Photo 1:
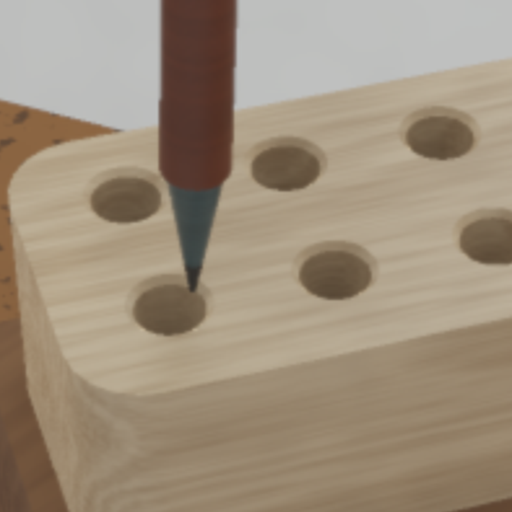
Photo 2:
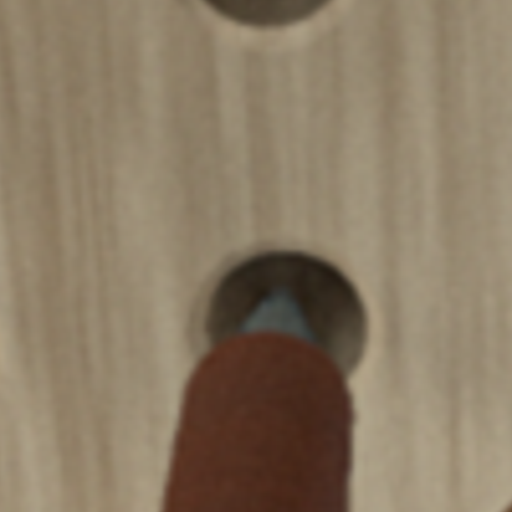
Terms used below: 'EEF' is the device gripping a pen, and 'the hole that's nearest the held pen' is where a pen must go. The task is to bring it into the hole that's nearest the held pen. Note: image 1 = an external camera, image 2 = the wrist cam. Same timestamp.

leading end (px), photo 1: [192, 290]
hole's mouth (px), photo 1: [169, 304]
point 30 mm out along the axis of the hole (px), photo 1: [162, 155]
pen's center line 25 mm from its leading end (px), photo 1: [195, 165]
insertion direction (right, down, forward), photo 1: [-0.06, 0.72, 0.69]
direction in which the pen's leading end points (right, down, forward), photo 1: [-0.10, 0.73, 0.68]
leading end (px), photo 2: [282, 292]
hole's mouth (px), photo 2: [286, 334]
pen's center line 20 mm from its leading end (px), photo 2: [270, 390]
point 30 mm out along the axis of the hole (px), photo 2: [270, 510]
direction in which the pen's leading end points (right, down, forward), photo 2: [0.00, -0.48, 0.88]
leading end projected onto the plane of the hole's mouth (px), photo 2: [283, 283]
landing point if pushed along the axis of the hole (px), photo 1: [193, 299]

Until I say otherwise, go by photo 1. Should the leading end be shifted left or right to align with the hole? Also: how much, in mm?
left, 3.6 mm

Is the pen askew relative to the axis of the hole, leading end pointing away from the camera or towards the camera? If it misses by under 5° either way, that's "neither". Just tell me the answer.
neither

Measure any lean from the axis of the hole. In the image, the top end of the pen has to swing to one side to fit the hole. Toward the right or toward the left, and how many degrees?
Toward the left, 3°

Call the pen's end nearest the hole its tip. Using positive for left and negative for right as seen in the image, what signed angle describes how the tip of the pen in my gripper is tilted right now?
3°
